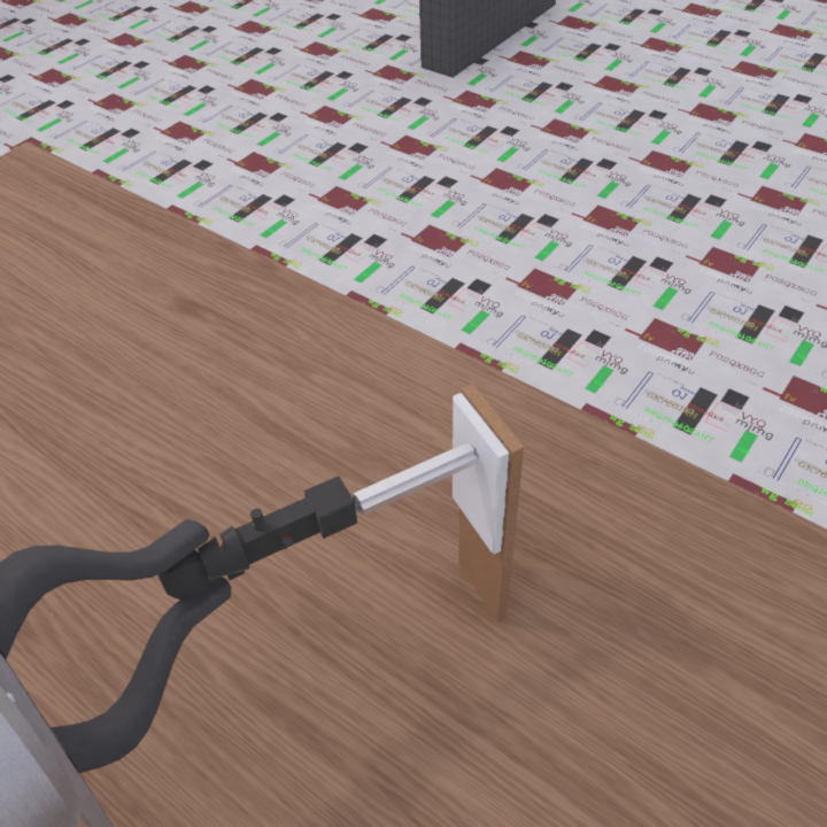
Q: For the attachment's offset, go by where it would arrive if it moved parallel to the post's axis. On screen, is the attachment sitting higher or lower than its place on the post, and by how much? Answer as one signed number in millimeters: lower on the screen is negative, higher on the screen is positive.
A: +3.2 mm
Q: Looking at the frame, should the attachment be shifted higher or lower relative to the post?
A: Lower
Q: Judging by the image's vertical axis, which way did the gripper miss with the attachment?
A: Up
